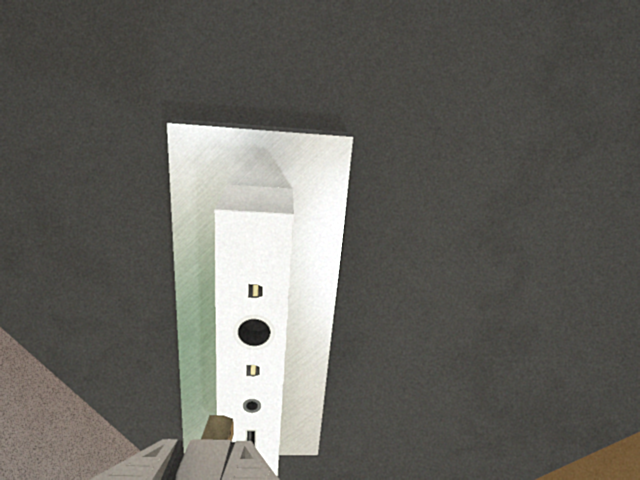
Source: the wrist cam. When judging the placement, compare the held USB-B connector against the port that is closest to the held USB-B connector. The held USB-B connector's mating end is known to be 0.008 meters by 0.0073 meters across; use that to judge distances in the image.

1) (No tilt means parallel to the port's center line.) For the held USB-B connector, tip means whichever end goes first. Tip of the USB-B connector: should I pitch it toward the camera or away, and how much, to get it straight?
Toward, 4.9°
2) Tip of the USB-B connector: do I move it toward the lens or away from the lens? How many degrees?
Toward the lens, 4.9°
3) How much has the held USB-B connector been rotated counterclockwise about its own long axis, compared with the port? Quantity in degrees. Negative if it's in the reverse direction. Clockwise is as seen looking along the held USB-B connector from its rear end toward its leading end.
+3.3
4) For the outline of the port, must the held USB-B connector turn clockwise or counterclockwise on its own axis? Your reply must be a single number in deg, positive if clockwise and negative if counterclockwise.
+3.3
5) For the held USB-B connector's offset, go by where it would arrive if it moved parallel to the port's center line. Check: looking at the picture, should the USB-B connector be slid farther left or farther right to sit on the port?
Farther right
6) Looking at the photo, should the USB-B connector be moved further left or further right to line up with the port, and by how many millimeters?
Further right, 4.3 mm
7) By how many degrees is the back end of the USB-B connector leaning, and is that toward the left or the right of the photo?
5.2°, toward the left.
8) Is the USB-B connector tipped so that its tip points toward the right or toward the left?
Its tip points toward the right.
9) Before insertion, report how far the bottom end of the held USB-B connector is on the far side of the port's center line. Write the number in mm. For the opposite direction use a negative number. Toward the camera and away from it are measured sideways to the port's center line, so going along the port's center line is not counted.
-2.5
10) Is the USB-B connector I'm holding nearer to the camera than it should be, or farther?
It's nearer than it should be.
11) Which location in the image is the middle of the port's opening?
[255, 291]
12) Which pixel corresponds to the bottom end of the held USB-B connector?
[222, 425]
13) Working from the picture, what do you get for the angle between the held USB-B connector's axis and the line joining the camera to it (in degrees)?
41.8
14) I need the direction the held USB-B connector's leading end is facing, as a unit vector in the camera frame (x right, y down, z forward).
[0.00, -0.29, 0.96]
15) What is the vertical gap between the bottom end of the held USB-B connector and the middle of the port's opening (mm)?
89.5
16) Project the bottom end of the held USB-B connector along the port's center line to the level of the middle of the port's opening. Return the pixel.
[247, 285]
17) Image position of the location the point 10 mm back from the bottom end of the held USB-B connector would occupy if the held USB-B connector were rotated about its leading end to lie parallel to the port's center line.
[217, 452]
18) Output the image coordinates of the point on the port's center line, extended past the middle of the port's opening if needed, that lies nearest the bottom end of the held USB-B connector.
[235, 432]
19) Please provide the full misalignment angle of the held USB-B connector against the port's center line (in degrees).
7.1
